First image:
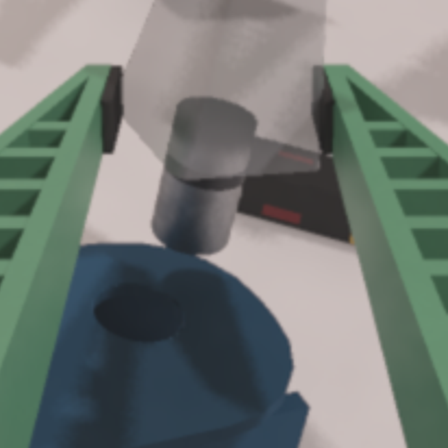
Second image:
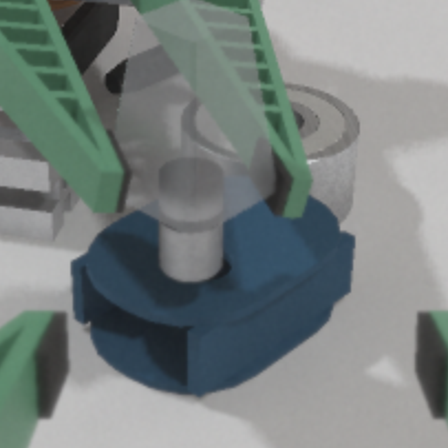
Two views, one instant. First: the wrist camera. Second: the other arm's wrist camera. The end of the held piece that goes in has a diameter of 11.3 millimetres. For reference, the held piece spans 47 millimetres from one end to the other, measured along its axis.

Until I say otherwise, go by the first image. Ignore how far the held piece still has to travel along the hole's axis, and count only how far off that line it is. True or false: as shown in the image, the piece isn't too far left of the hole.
True
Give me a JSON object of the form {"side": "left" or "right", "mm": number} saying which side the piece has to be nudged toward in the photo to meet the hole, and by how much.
{"side": "left", "mm": 4.5}
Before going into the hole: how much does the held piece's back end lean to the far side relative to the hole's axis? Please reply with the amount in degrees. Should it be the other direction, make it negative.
0
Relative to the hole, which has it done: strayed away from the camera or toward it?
away
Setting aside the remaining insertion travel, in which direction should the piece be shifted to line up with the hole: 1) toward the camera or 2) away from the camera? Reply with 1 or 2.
1
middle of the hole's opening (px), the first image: (138, 311)
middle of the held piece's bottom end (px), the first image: (189, 234)
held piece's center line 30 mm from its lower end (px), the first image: (234, 37)
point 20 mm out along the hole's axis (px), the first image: (167, 178)
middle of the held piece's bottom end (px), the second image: (190, 264)
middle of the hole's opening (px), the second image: (200, 261)
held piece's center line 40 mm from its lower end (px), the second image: (191, 58)
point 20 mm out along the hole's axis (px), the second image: (202, 170)
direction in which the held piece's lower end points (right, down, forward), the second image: [-0.03, 0.84, 0.54]
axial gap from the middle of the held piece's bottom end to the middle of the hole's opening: 7.0 mm
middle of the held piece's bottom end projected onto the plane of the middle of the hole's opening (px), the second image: (190, 296)
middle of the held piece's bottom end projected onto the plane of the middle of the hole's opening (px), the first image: (179, 276)
